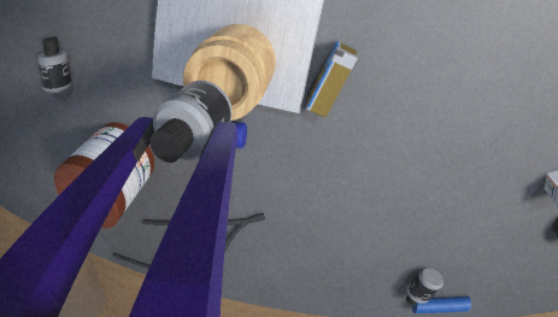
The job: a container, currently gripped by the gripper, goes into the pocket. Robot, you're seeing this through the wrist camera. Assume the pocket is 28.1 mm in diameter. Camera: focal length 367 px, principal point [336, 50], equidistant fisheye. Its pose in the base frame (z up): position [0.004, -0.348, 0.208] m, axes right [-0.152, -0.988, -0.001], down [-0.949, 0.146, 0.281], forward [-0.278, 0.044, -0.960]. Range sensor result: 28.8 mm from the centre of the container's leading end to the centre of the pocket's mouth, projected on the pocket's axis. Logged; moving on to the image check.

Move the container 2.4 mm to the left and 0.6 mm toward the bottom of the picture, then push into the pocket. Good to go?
Not yet. Tilt the container's tail end 4.0° to the right and 2.8° toward the bottom of the picture, pivoting on its leading end. Then make that move, and slide it straight in.

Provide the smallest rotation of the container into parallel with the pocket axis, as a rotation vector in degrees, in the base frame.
[4, -3, 0]

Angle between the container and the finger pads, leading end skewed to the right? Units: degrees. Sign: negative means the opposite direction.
4.3

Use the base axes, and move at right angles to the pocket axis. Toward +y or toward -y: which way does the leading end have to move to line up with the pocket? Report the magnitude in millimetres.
2.4 mm +y

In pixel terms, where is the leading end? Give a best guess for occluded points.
[206, 106]

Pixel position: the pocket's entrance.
[219, 84]

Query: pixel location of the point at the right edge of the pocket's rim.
[244, 85]

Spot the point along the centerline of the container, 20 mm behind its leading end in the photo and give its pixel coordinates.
[188, 123]

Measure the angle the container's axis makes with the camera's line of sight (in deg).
32.8

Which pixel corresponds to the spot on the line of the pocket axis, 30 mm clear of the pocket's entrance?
[201, 108]

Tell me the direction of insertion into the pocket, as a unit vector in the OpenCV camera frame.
[0.00, -0.28, 0.96]

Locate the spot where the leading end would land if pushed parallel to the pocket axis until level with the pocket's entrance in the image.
[223, 84]

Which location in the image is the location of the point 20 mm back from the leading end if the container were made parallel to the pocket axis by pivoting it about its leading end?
[192, 125]
